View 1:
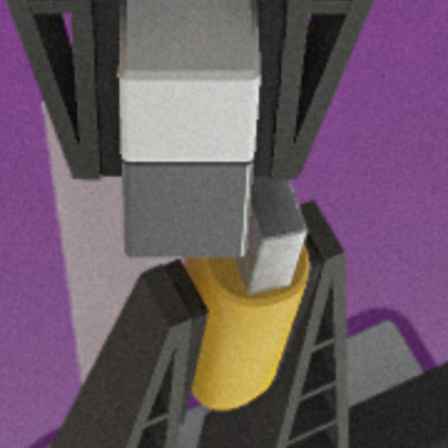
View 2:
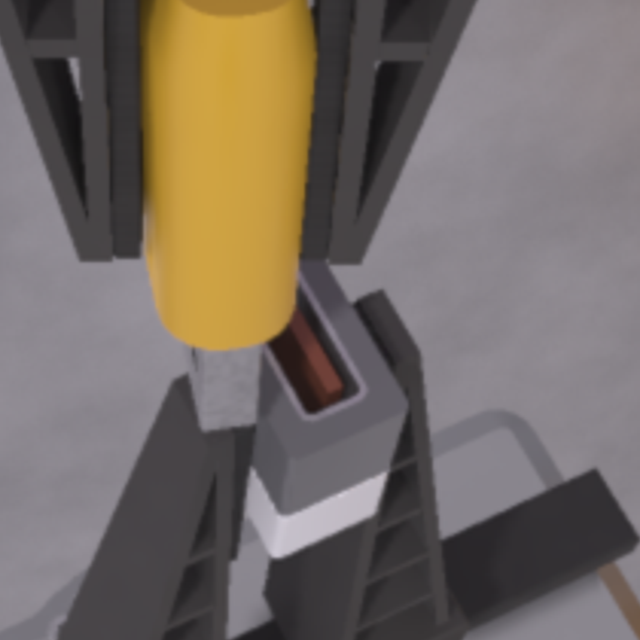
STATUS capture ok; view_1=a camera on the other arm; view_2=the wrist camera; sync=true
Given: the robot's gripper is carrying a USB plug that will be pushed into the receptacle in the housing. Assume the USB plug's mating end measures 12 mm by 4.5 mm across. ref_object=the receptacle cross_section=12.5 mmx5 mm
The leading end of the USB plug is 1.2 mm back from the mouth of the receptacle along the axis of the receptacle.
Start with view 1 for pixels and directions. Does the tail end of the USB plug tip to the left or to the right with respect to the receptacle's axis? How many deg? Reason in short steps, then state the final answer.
Leading end at (265, 179)
30 mm back along its center line: (231, 311)
If it were straight, that would be at (250, 351)
The difference has a component of 20.2 px to the left
At about 9.24 px/mm, that's 20.2 / 9.24 = 2.2 mm
Its tail end leans asin(2.2 / 30) = 4° that way, so its leading end points to the right
Answer: 4° left
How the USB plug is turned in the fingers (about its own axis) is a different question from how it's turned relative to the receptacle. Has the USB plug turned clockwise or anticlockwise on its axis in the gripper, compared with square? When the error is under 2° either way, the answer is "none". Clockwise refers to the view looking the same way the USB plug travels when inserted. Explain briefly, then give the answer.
Across its leading end, its midline runs from (242, 185) to (288, 174)
Square in the fingers, that would run from (243, 188) to (286, 170)
So it's rolled about 11° anticlockwise
Answer: anticlockwise
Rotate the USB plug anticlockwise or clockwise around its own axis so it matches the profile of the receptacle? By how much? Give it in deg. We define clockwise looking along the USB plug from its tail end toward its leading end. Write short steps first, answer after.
Across its leading end, its midline runs from (242, 185) to (288, 174)
Matched to the receptacle, that would run from (241, 179) to (289, 180)
So it's rolled about 16° clockwise
Answer: 16° anticlockwise
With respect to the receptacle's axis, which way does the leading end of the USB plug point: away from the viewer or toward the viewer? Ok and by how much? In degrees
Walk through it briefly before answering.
Leading end at (265, 179)
30 mm back along its center line: (231, 311)
If it were straight, that would be at (250, 351)
The difference has a component of 36.8 px away from the viewer
At about 7.79 px/mm, that's 36.8 / 7.79 = 4.7 mm
Its tail end leans asin(4.7 / 30) = 9° that way, so its leading end points toward the viewer
Answer: 9° toward
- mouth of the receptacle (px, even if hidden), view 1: (184, 175)
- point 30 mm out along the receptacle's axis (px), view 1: (181, 349)
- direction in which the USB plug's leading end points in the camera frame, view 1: [0.06, -0.45, -0.89]
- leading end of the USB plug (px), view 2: (215, 367)
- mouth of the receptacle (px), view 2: (299, 341)
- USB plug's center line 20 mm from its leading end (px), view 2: (220, 208)
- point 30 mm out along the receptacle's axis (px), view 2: (332, 149)
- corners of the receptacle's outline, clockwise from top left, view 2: (237, 292), (291, 268), (363, 392), (307, 417)
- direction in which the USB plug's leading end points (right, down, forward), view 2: [0.00, 0.57, 0.82]
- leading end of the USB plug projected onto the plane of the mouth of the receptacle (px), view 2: (215, 373)
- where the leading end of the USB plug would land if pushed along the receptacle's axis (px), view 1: (265, 172)
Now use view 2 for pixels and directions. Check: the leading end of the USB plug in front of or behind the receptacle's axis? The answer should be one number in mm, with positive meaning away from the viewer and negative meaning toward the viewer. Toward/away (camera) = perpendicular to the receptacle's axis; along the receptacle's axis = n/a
-3.8
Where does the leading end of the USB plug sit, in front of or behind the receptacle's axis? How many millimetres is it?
3.8 mm in front
